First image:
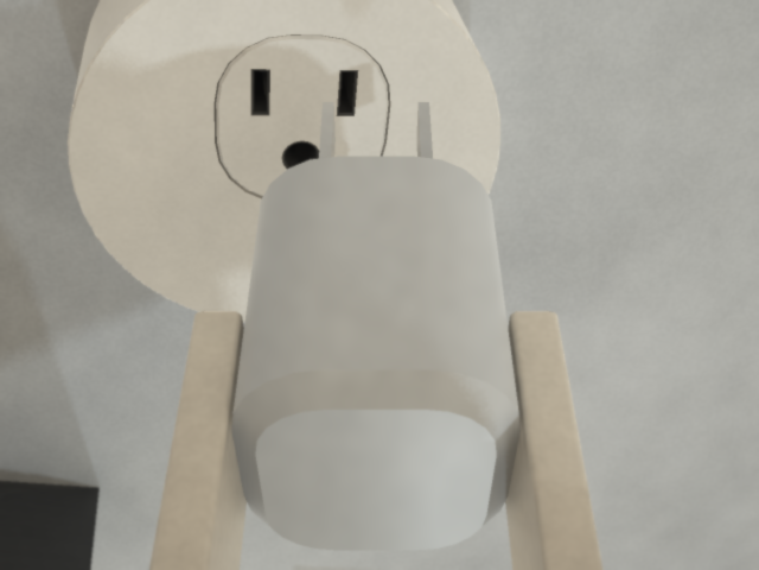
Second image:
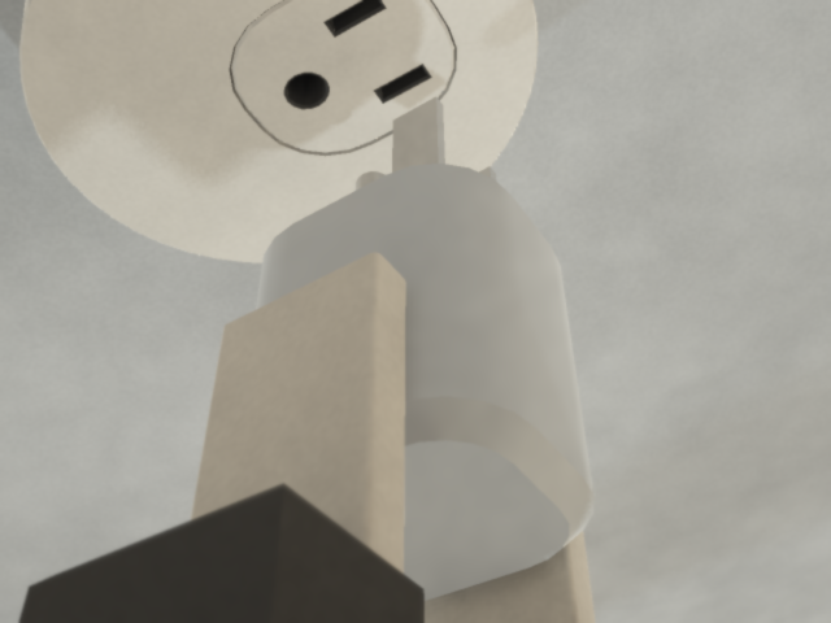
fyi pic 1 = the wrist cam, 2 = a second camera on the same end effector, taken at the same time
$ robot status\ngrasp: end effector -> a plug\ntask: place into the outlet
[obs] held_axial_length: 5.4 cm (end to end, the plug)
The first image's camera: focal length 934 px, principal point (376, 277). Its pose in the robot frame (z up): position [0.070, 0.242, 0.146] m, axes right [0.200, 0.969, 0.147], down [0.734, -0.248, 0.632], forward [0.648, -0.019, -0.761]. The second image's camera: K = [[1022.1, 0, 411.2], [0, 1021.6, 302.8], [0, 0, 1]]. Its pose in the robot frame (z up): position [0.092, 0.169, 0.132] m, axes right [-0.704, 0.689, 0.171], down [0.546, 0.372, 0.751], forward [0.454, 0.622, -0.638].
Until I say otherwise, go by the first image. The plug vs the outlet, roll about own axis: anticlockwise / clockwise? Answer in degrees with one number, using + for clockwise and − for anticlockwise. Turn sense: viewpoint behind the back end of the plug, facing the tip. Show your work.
Across its tip, its midline runs from (325, 149) to (426, 149)
Matched to the outlet, that would run from (325, 145) to (426, 153)
So it's rolled about 6° anticlockwise
Answer: -6

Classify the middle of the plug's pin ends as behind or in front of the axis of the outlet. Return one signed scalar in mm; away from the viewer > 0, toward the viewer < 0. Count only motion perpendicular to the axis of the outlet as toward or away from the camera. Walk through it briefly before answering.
The first image: tip at (376, 149), outlet at (302, 124)
The second image: tip at (411, 163), outlet at (345, 69)
Let g be the gap along the axis, d the offset away from the first image's camera, and s the offset to the right in the first image
s ≈ 9.5 mm
In the first image it looks 5.1 mm out along the axis: 0.51 g + 0.86 d - 0.06 s = 5.1
In the second image it looks 5.8 mm across the axis (right is positive): -0.82 d + 0.57 s = 5.8
Solving: g = 11.9 mm, d = -0.5 mm
Answer: -0.5

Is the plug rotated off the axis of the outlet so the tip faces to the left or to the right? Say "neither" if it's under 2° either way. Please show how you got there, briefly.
Tip at (376, 149)
50 mm back along its center line: (376, 454)
If it were straight, that would be at (450, 416)
The difference has a component of 80.3 px to the left
At about 9.92 px/mm, that's 80.3 / 9.92 = 8.1 mm
Its back end leans asin(8.1 / 50) = 9° that way, so its tip points to the right
Answer: Right

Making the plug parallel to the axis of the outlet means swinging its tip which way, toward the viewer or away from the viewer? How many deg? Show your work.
If it were straight, the plug would be seen about 33° from end-on
It's seen about 38° from end-on
Its back end leans 38 - 33 = 5° away from the viewer, so its tip points toward the viewer
Answer: 5° away
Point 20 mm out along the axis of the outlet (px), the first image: (315, 200)
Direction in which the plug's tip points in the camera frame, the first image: [0.00, -0.72, 0.69]
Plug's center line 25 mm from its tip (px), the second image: (411, 304)
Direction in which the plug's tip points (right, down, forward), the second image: [0.00, -0.72, 0.69]
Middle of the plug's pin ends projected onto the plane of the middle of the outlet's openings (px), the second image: (396, 106)
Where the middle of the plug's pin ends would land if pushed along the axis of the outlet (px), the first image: (364, 108)
